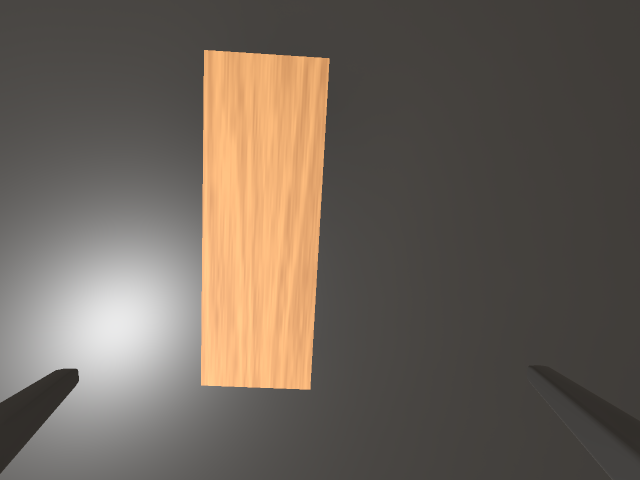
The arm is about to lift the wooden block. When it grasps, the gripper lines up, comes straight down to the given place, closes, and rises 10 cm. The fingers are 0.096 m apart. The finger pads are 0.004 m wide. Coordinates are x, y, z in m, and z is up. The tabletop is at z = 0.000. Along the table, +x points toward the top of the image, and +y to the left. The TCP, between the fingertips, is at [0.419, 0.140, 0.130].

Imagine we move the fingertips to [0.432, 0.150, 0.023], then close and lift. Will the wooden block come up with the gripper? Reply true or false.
true

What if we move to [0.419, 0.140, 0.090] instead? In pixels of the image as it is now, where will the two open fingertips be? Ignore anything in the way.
[142, 310] and [466, 309]

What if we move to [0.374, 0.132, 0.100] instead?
[173, 468] and [498, 464]

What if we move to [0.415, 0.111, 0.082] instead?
[247, 313] and [548, 312]

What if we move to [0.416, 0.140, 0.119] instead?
[101, 363] and [505, 360]

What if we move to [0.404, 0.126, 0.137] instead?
[143, 460] and [604, 454]
